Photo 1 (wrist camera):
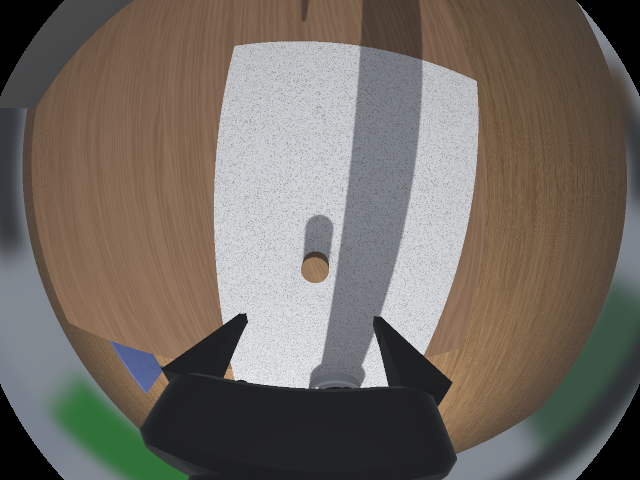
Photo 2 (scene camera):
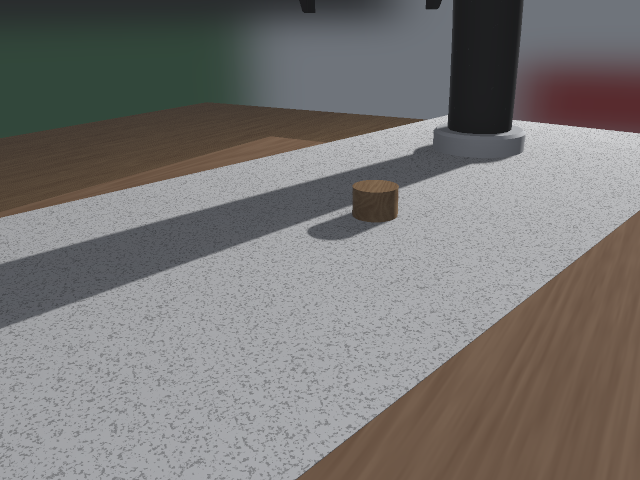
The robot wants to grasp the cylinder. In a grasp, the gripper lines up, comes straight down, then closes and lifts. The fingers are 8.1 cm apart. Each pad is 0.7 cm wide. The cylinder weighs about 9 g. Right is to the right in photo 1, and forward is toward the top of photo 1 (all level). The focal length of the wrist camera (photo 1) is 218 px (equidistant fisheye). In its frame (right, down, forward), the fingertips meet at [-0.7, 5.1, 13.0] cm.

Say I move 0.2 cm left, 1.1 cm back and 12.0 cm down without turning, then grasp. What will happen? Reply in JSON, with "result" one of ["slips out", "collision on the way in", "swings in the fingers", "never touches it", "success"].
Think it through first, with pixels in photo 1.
Open fingertips: [280, 265] and [350, 265]
Their height above the table: 0.8 cm
Way in: clear.
The fingers overlap it by 1.3 cm from their tips.
Width at the pads: 3.0 cm
Once gripped, the pads press on it head-on.
Weight: about 9 g
Center of mass: [315, 267], 0.1 cm horizontally from the middle of where it's gripped
The pads can hold that.
Answer: {"result": "success"}

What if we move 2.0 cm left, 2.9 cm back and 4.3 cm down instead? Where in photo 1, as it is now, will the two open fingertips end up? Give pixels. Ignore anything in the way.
[245, 315] and [336, 319]

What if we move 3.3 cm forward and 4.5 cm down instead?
[260, 248] and [365, 249]

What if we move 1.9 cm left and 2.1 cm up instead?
[208, 333] and [345, 343]

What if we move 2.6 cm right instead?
[285, 320] and [410, 317]

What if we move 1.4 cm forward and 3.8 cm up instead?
[219, 338] and [391, 344]

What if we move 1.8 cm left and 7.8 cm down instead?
[255, 269] and [338, 271]

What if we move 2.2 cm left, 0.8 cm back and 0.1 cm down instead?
[221, 322] and [338, 330]

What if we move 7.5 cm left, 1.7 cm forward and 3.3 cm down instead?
[179, 268] and [266, 272]
